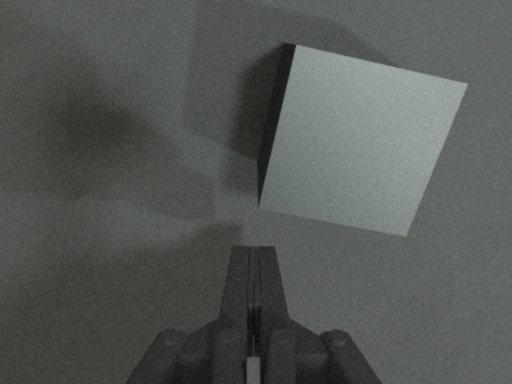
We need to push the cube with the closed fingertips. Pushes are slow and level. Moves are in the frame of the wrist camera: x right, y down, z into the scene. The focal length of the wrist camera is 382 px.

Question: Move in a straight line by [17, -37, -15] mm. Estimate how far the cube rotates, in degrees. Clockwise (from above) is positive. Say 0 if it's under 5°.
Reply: 11

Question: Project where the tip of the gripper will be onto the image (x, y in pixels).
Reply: [301, 175]

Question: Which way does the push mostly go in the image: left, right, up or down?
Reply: up

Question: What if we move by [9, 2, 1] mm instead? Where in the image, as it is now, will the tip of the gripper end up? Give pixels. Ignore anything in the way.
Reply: [274, 273]
